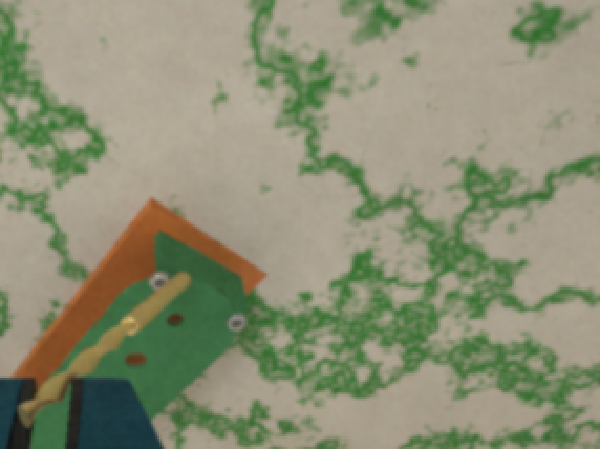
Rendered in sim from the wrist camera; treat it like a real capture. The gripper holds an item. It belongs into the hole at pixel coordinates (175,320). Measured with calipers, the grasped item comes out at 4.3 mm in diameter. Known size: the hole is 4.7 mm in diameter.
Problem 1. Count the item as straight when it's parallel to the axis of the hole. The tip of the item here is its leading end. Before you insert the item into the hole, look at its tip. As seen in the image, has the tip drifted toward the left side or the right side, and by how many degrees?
The right side, 25 degrees
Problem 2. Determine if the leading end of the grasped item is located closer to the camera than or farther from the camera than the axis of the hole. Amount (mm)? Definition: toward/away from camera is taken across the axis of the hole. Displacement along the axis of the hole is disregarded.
15 mm closer
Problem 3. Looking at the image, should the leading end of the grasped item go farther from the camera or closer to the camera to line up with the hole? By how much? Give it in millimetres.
15 mm farther
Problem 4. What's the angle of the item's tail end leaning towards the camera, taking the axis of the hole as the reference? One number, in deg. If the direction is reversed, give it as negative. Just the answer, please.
19
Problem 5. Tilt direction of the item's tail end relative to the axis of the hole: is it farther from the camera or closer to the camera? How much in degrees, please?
19° closer
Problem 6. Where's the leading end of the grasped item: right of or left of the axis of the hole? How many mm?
3 mm right
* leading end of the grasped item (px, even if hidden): [183, 279]
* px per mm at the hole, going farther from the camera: 2.7
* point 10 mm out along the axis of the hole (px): [177, 345]
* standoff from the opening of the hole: 1 mm
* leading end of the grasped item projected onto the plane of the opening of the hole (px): [183, 276]
